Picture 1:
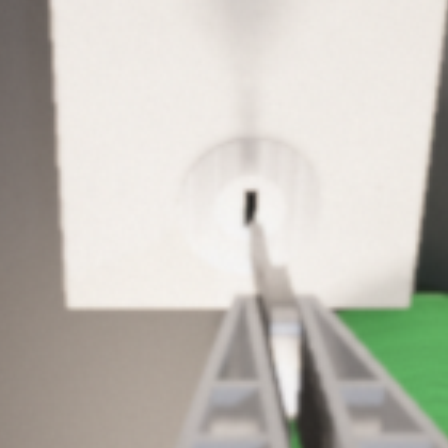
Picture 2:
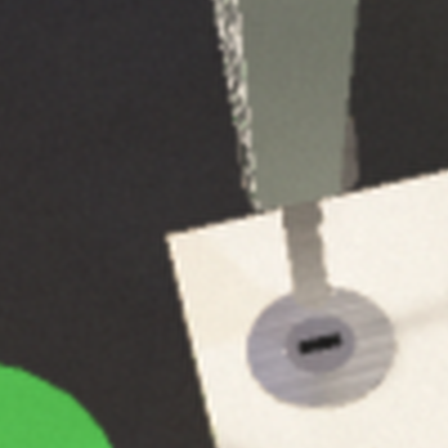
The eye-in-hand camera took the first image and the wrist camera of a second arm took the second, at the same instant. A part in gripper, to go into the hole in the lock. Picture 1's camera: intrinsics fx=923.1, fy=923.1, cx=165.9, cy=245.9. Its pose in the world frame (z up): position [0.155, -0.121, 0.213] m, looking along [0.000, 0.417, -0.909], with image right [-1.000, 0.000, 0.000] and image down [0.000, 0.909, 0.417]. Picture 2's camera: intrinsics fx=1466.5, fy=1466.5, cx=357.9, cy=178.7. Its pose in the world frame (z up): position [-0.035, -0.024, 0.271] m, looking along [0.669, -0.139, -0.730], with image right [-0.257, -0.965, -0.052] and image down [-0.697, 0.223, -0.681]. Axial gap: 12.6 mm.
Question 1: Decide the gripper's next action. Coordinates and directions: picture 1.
It's lined up and straight, so slide it straight in.
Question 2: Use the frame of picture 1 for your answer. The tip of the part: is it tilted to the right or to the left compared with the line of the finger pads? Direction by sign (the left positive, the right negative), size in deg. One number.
0
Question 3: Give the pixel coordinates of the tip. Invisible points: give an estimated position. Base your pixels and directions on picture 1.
(255, 232)
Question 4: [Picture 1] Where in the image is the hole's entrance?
(250, 208)
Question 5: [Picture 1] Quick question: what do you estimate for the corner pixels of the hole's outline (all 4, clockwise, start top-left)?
(243, 188), (259, 188), (257, 228), (241, 228)
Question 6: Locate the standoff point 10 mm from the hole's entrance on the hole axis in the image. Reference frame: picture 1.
(254, 228)
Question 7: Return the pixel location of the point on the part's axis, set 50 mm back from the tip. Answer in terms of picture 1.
(283, 373)
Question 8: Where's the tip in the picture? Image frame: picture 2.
(315, 303)
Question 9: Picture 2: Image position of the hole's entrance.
(320, 343)
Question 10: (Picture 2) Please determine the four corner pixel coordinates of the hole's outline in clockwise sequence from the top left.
(296, 342), (339, 332), (343, 345), (300, 355)
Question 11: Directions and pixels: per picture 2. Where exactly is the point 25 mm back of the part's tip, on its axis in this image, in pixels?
(305, 216)
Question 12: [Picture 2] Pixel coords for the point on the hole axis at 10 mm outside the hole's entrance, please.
(316, 312)
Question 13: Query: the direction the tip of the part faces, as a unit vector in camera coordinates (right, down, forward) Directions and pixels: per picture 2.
[0.05, 0.69, 0.73]
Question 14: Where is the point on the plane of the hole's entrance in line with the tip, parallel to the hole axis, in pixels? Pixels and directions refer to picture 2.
(320, 343)
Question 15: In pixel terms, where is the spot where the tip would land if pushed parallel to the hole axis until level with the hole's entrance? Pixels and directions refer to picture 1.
(249, 207)
